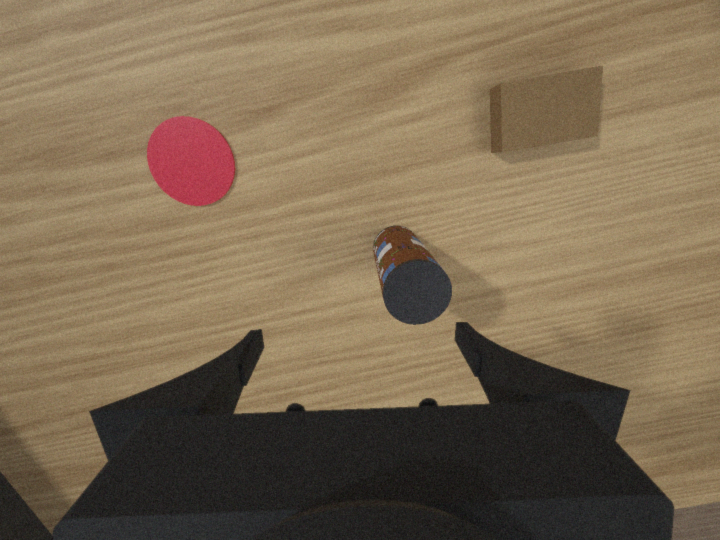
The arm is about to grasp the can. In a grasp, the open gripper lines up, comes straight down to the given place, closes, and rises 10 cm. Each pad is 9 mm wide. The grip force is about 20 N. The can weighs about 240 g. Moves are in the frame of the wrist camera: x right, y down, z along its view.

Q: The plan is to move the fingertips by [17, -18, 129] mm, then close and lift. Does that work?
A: No

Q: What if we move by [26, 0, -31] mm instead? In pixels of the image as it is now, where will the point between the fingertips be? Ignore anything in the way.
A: [433, 352]

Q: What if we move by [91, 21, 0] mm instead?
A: [563, 382]

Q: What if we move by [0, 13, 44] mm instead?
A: [359, 341]

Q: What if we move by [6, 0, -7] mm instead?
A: [372, 338]

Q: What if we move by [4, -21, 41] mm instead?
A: [367, 283]

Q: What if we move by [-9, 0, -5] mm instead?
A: [339, 337]

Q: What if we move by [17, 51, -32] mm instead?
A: [407, 501]

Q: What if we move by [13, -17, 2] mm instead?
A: [387, 295]
